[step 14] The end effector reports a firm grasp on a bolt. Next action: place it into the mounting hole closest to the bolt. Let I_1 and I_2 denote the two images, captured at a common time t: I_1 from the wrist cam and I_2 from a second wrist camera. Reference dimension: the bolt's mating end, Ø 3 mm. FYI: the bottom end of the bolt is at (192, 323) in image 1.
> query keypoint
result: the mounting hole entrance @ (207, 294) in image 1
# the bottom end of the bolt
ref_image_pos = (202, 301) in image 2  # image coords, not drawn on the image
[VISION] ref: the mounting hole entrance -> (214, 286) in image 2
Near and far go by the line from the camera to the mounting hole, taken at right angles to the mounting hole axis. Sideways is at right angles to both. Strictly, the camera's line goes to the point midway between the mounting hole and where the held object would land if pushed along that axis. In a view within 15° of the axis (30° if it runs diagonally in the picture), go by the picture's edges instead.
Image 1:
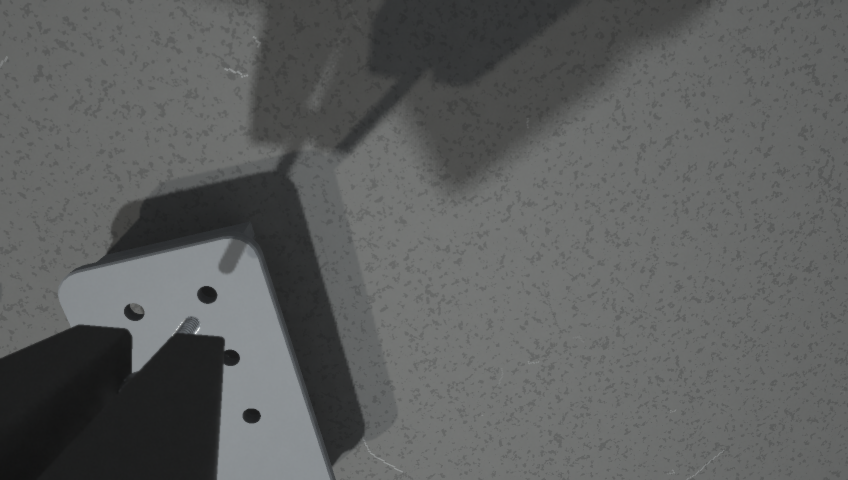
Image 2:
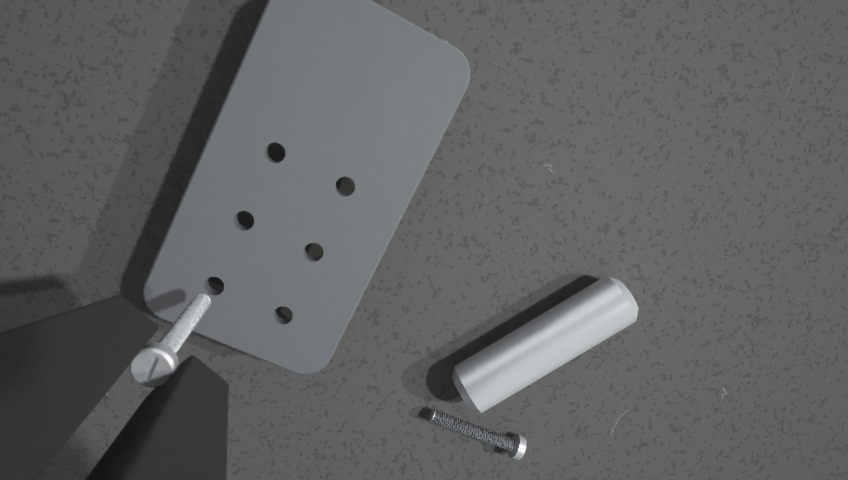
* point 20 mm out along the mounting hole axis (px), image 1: (175, 346)
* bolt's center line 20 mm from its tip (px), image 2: (161, 355)
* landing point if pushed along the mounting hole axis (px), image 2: (217, 283)
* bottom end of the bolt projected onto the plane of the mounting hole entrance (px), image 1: (207, 298)

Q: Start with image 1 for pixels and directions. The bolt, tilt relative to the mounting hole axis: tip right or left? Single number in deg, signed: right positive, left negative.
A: +2

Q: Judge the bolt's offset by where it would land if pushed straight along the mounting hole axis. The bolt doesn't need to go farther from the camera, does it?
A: No, it doesn't.
